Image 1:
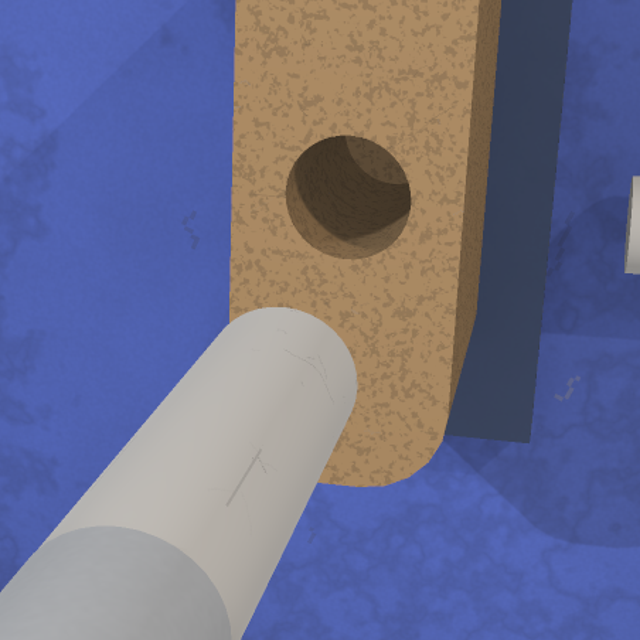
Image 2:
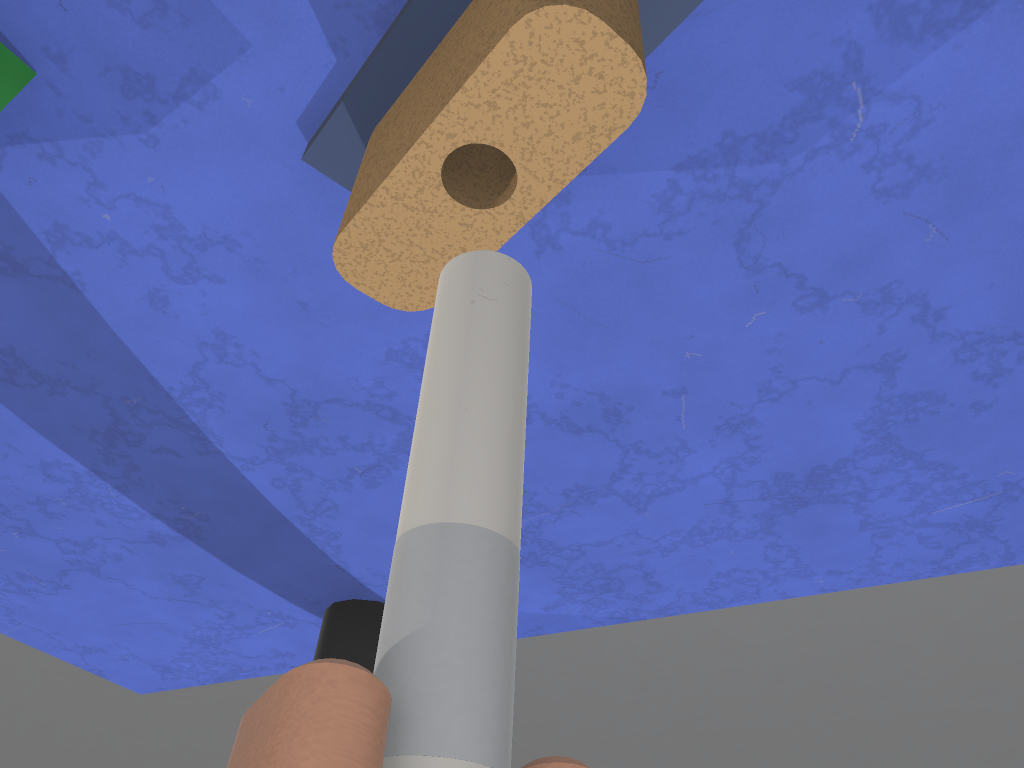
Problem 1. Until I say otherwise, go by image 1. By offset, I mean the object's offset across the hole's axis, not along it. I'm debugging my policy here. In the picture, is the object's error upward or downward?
Downward
